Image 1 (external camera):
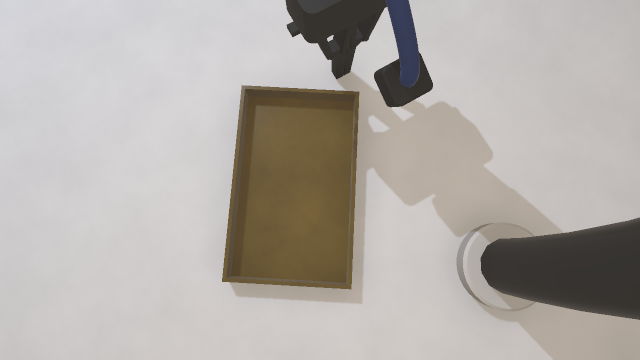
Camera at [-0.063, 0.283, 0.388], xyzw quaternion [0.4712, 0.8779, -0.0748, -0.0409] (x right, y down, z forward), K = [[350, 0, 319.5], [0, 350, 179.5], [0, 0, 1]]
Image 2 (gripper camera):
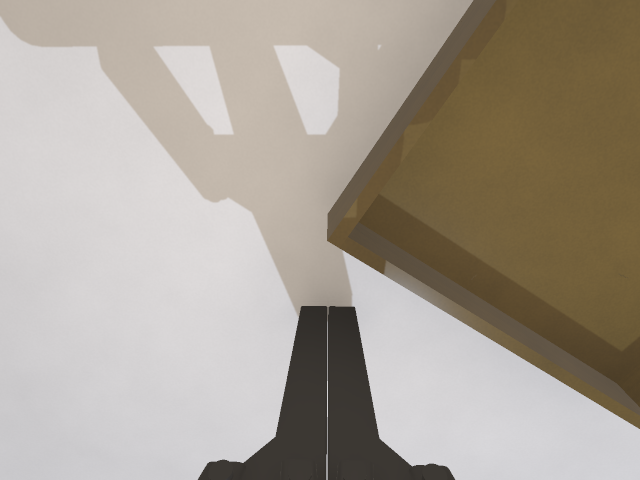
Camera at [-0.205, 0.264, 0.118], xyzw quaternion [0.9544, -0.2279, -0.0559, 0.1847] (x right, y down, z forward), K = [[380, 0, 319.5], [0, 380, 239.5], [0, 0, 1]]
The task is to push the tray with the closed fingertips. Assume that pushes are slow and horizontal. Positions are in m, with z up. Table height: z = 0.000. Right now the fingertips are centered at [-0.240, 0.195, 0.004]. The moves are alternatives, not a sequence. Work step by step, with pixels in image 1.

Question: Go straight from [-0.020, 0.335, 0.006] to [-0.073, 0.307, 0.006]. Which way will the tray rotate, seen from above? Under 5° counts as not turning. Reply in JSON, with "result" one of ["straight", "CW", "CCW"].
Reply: Center of mass: [294, 184]
Path: [338, 303] to [343, 245]
Looking along the push, its line passes 0.060 m right of the center of mass.
Pushing on the right turns it counterclockwise.
Answer: {"result": "CCW"}

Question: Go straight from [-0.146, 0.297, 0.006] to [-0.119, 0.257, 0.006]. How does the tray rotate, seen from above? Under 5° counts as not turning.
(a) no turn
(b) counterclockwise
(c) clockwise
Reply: Center of mass: [294, 184]
Path: [372, 184] to [328, 184]
The line of the push goes through the center of mass.
That leaves almost no lever to turn it.
Answer: a

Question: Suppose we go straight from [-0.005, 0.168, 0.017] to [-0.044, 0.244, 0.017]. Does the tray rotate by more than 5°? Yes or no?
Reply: Center of mass: [294, 184]
Path: [198, 226] to [278, 234]
Looking along the push, its line passes 0.056 m right of the center of mass.
Pushing on the right turns it counterclockwise.
Answer: Yes
